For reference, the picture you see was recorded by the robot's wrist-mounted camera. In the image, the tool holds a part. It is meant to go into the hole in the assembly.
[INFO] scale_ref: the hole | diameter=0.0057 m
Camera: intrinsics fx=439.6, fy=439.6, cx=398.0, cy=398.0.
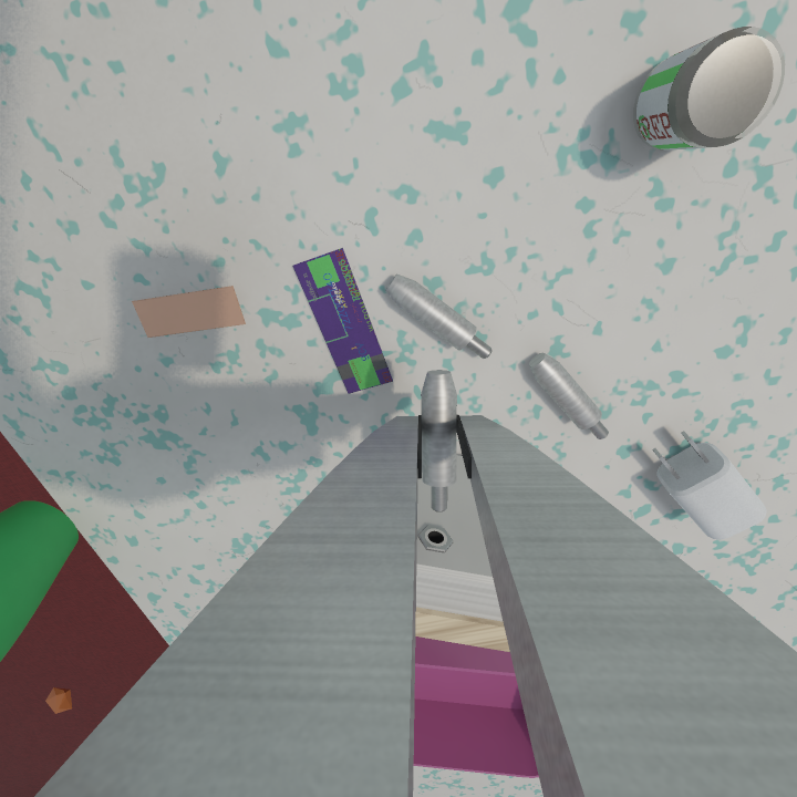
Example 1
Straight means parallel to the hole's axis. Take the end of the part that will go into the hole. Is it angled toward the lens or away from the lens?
Toward the lens

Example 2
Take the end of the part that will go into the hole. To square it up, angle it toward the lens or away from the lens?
Away from the lens

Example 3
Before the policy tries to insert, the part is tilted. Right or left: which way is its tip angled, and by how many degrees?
Right, 14.2 degrees

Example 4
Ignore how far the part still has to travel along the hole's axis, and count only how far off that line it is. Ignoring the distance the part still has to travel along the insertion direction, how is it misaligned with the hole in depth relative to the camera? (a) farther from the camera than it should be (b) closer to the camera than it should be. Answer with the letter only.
a

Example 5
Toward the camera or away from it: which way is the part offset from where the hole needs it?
Away

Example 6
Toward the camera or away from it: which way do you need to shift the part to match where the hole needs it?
Toward

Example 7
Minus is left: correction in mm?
1 mm
